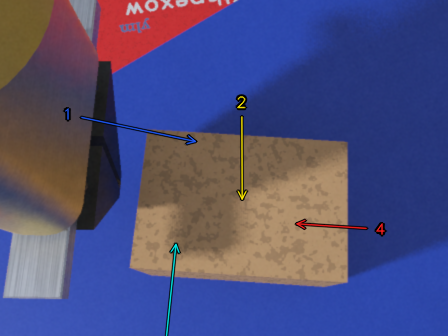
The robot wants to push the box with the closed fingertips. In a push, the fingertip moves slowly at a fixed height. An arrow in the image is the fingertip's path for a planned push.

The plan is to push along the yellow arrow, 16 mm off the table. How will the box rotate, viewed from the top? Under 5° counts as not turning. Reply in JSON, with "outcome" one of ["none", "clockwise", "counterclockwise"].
{"outcome": "none"}
